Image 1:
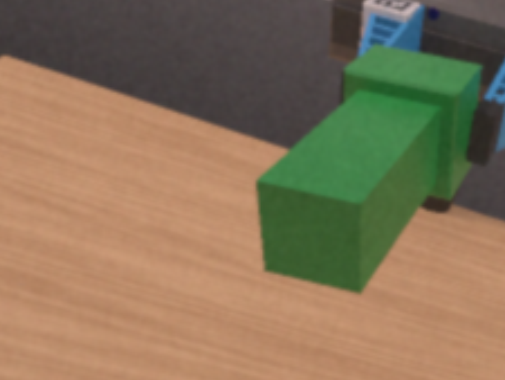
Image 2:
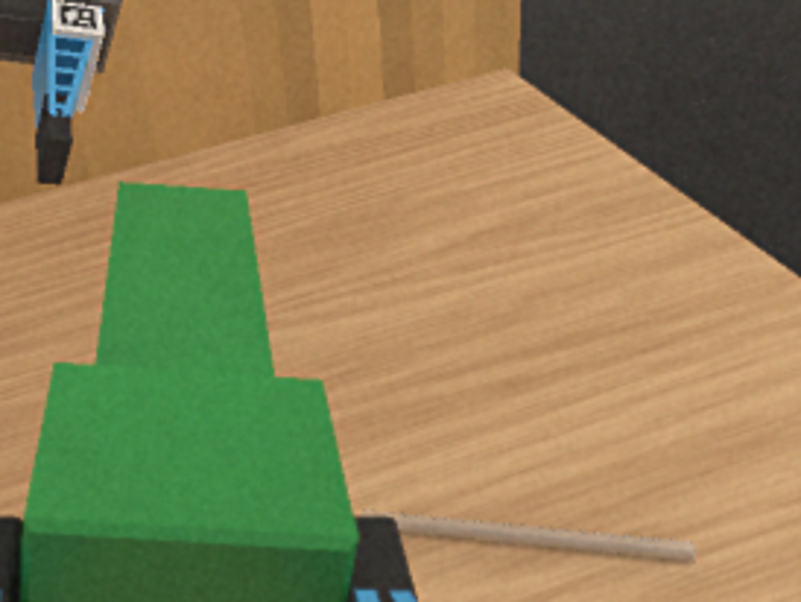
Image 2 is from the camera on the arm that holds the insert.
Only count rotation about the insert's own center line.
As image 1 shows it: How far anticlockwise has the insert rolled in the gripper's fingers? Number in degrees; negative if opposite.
4.5
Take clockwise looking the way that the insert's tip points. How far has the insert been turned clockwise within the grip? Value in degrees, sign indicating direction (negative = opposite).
4.5
